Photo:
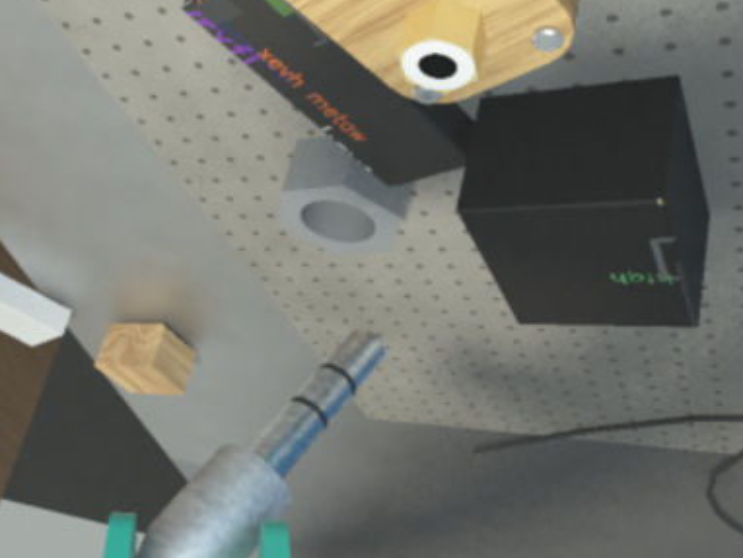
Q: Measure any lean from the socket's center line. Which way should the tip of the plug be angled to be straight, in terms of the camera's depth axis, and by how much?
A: Toward the camera, 14.4°
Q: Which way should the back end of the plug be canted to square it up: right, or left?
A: It should be canted right.
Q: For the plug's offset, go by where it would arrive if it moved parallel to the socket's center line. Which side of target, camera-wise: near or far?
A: Far.
